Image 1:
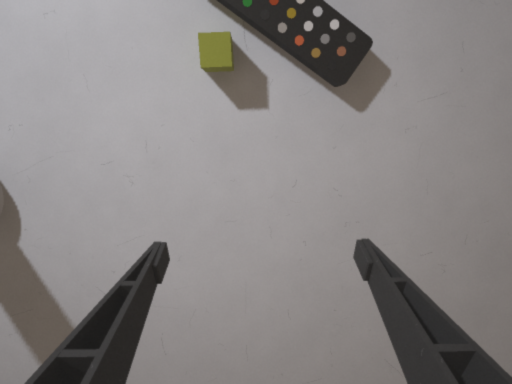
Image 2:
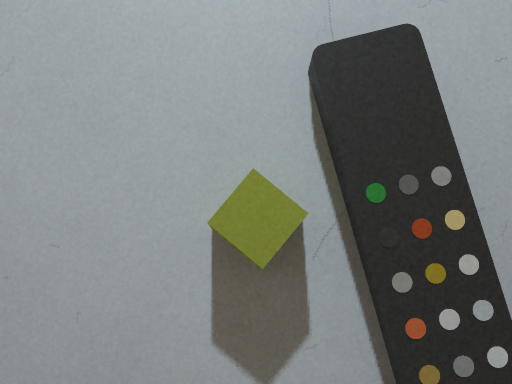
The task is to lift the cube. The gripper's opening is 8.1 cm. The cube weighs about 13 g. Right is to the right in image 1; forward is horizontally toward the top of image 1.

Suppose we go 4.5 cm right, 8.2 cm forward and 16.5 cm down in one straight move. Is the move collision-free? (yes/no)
no
